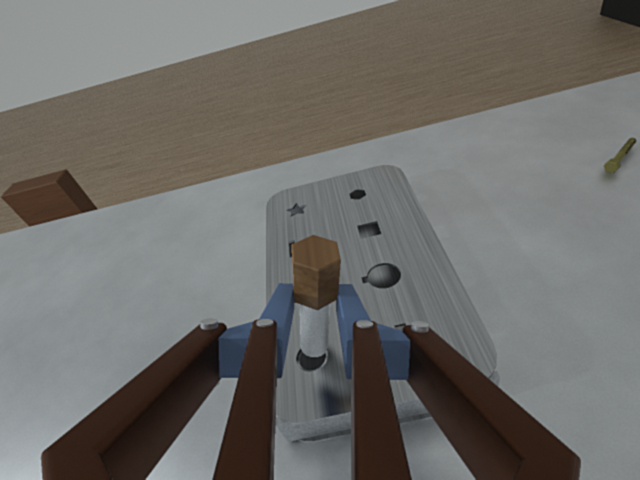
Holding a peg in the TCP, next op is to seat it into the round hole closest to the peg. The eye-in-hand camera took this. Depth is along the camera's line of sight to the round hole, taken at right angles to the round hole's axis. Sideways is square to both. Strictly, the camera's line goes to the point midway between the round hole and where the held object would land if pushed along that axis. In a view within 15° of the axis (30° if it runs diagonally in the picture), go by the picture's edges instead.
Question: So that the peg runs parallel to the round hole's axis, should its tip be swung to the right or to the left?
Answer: Right
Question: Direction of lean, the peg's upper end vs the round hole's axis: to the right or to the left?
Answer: Right
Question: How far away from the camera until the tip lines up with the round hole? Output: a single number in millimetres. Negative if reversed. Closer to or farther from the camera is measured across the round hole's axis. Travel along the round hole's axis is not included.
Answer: -2.0
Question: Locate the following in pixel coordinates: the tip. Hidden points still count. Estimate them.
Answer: [314, 347]
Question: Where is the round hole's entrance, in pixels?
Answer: [311, 356]
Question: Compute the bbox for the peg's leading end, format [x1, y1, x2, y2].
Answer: [304, 339, 323, 355]
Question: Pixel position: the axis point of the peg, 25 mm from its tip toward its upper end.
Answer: [314, 313]
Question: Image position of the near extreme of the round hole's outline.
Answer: [316, 367]
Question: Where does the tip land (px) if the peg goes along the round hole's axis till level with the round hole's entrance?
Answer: [315, 350]
